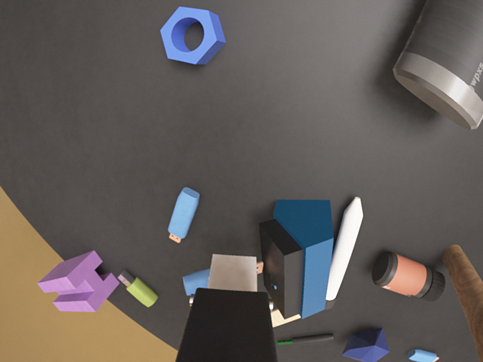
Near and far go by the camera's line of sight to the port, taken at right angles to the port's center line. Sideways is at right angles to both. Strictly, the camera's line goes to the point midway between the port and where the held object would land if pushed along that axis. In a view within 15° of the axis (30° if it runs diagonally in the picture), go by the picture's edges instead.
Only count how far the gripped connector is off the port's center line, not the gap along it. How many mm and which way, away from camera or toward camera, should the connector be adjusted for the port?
3.3 mm toward the camera.

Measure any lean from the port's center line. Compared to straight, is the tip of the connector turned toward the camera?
No

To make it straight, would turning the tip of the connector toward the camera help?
Yes

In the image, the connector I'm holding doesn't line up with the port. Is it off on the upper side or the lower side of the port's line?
upper
